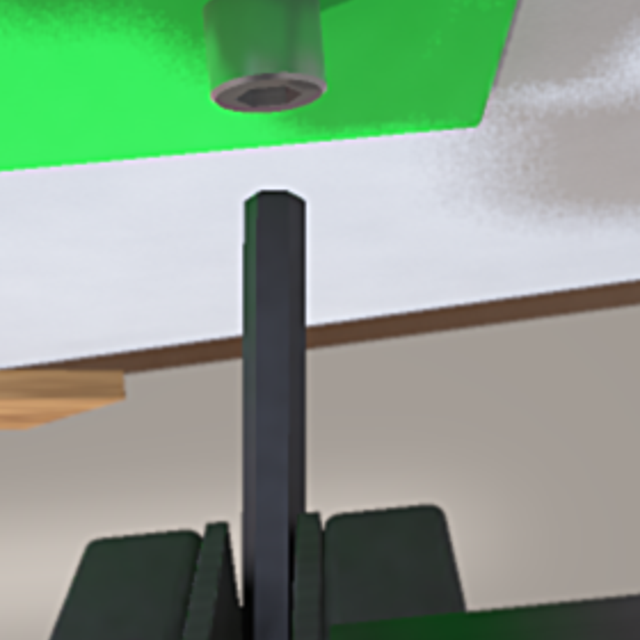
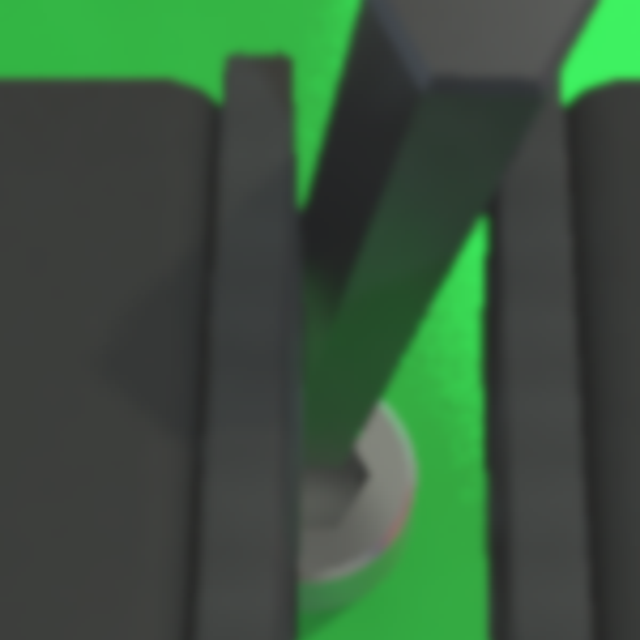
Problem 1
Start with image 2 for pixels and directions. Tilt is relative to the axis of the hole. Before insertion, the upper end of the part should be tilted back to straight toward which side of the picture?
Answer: Left
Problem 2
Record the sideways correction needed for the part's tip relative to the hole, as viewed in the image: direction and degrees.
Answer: Right, 5°
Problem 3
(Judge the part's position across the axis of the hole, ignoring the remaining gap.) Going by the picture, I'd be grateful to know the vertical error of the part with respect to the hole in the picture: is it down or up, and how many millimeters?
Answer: Up, 0.6 mm
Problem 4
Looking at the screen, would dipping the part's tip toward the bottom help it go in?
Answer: Yes
